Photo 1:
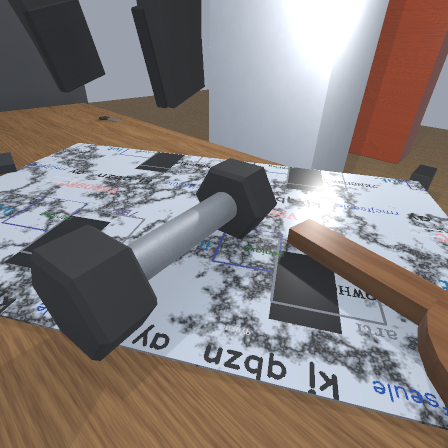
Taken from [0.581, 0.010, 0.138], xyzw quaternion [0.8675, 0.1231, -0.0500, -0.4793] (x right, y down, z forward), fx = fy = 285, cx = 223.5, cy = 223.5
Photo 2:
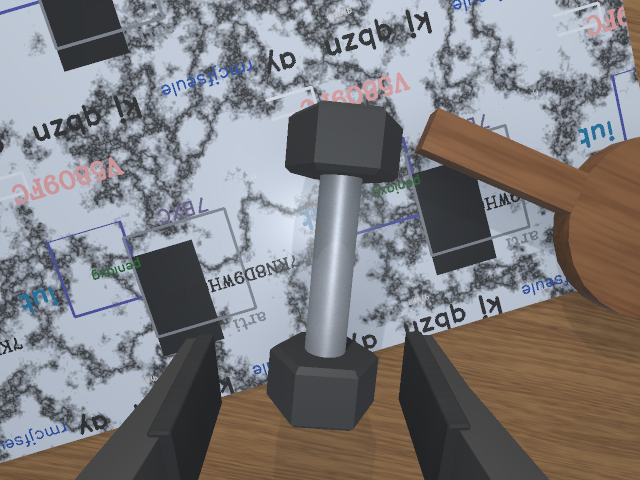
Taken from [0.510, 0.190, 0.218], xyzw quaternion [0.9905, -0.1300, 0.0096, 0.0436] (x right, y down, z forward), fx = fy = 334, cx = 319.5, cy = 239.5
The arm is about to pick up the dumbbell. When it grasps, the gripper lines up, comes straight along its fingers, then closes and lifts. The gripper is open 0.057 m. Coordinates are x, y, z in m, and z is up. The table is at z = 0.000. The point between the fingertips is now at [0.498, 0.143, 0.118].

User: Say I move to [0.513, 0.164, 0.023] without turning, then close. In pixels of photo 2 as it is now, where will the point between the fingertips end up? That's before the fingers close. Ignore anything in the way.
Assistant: [325, 253]

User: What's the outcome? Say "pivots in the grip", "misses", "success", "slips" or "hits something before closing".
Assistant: success

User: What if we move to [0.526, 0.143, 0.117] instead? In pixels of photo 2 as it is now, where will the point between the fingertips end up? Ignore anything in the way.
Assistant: [396, 343]

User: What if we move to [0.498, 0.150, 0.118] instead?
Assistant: [304, 347]

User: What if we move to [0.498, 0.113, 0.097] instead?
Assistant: [331, 417]

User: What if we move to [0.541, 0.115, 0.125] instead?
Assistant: [475, 428]

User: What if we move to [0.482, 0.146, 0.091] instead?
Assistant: [269, 340]

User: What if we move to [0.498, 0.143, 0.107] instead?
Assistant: [310, 353]

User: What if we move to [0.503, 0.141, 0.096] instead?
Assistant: [325, 340]

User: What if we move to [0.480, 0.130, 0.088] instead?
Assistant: [275, 375]
